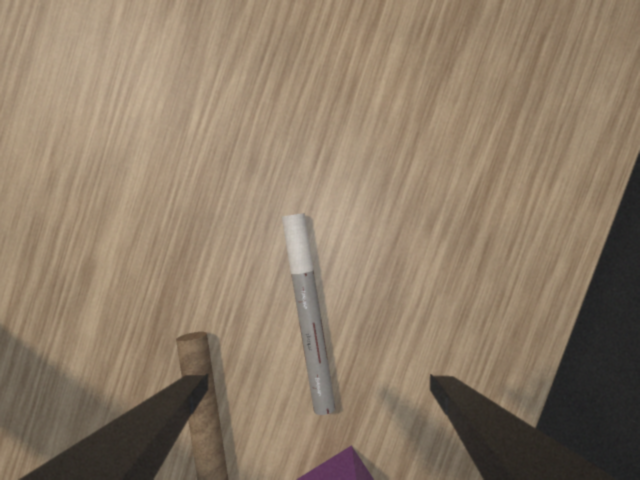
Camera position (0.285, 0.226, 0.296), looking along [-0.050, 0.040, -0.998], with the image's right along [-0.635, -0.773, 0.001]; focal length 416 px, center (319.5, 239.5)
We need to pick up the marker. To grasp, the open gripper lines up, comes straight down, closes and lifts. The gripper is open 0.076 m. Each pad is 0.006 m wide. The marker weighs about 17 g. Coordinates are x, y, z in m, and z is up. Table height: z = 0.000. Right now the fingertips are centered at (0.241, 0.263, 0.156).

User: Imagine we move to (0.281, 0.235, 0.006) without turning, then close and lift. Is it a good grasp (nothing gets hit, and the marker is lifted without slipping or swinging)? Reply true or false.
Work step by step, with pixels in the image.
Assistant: Open fingertips: (259, 226) and (367, 226)
Their height above the table: 0.006 m
Way in: clear.
The fingers overlap it by 0.010 m from their tips.
Width at the pads: 0.016 m
Once gripped, the pads press on it head-on.
Weight: about 17 g
Center of mass: (309, 313), 0.062 m horizontally from the middle of where it's gripped
The pads can hold that.
Answer: true
